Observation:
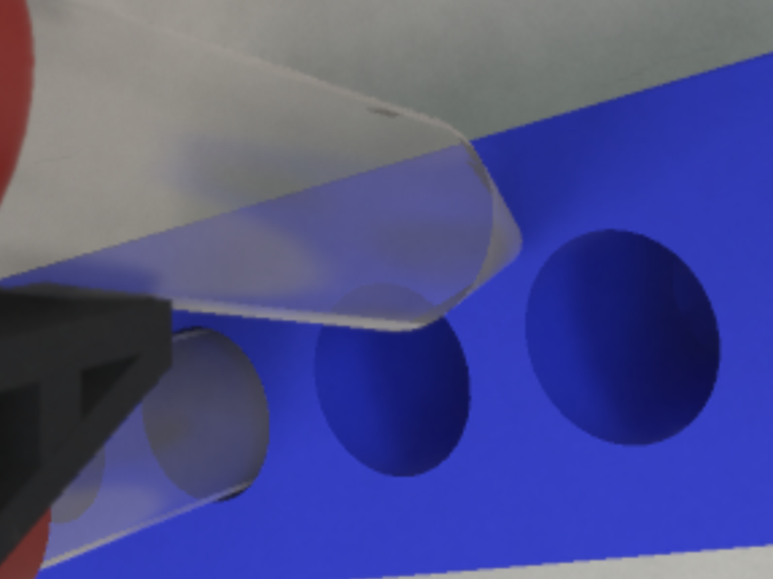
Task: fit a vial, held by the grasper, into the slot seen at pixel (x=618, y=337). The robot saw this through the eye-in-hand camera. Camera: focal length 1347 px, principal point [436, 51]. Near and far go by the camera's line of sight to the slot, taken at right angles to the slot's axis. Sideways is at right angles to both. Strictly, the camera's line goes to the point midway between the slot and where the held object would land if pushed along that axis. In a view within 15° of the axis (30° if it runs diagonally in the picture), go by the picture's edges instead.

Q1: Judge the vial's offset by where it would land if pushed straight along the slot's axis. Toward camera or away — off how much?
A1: 8.6 mm away from the camera.
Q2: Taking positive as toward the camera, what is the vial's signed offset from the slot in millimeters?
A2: -8.6 mm
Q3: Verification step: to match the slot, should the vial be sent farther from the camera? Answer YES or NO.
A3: NO
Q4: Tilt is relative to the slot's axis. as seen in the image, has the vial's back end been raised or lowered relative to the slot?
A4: it's been raised.
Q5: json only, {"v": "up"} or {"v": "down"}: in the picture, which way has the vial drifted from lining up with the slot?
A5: {"v": "up"}
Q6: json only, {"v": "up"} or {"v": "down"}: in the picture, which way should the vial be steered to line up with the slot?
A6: {"v": "down"}
